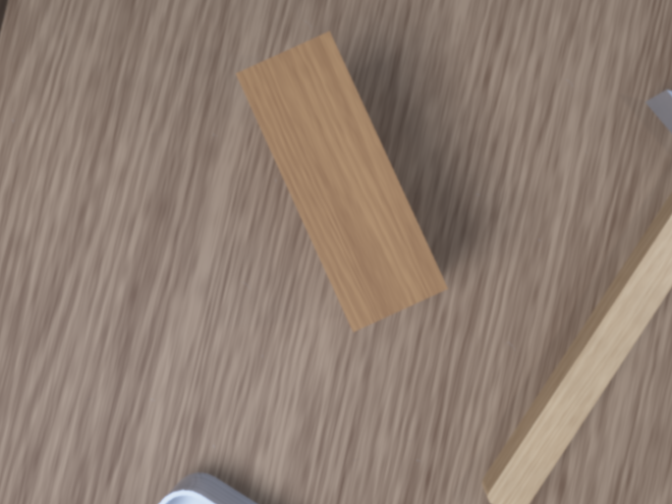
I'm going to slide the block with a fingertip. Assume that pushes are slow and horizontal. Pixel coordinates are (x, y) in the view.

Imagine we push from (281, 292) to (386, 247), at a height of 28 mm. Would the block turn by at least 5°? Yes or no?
Yes
